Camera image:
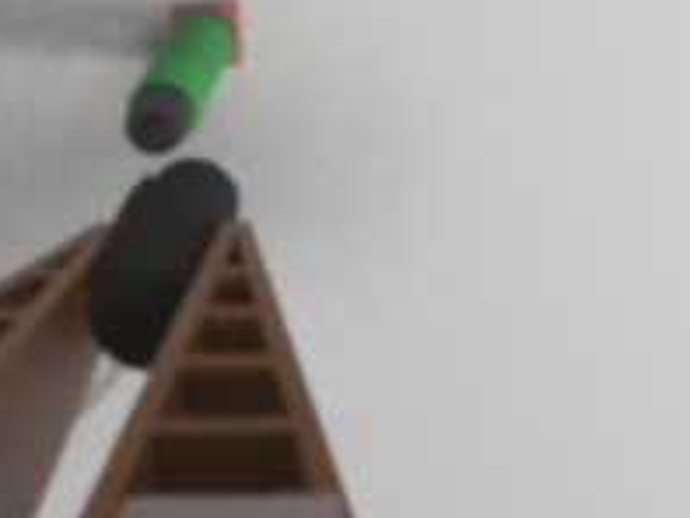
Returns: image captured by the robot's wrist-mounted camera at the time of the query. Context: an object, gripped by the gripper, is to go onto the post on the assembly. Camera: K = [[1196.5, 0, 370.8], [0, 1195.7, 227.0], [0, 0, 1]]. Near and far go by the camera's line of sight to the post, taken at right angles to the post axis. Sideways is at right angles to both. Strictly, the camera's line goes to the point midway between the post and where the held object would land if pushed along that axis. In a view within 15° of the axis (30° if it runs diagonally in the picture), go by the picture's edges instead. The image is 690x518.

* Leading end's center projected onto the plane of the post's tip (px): (207, 166)
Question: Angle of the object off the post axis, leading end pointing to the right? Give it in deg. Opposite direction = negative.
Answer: 0
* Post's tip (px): (147, 140)
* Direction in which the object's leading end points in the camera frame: [0.00, -0.36, 0.93]
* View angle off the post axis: 19 degrees
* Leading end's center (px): (194, 200)
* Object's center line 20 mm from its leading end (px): (177, 242)
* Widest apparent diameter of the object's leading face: 93 px
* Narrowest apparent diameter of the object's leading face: 86 px
